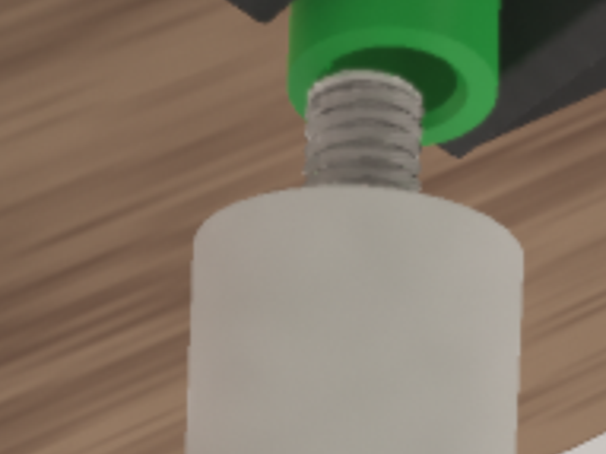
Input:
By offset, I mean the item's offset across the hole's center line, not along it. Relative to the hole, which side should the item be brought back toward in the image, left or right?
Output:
Right
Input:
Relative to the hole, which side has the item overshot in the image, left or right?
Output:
Left
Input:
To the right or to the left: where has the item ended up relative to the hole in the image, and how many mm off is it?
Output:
To the left, 2.2 mm
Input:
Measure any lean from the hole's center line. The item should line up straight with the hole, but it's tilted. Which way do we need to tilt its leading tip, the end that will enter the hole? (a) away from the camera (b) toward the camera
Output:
a
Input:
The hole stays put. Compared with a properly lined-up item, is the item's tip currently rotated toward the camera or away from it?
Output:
The tip is rotated 4° toward the camera.
